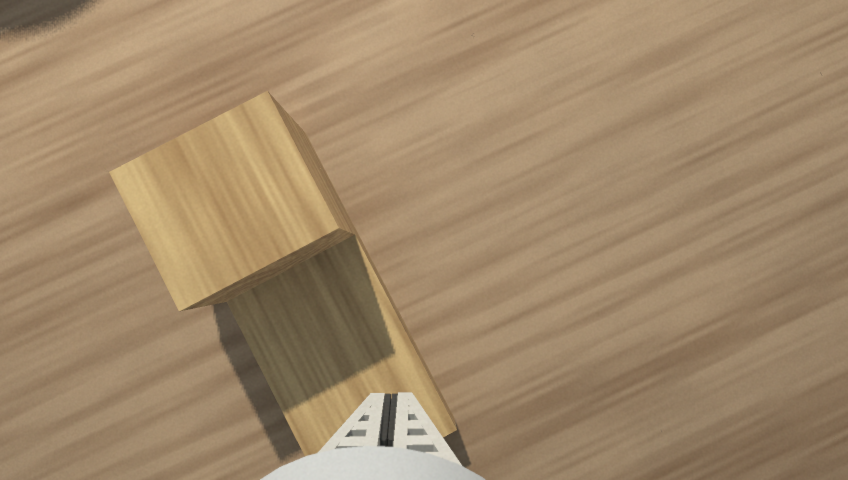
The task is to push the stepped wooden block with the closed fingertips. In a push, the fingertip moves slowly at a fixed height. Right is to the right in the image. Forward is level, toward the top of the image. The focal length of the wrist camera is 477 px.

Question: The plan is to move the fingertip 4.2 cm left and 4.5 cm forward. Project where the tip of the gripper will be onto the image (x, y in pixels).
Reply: (255, 250)

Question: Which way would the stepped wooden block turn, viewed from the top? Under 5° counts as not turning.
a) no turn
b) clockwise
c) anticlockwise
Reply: a

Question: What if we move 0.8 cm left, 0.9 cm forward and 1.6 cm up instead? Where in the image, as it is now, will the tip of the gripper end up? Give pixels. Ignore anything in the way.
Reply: (359, 381)

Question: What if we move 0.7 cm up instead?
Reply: (390, 405)

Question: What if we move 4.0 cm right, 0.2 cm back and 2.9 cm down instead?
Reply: (506, 380)
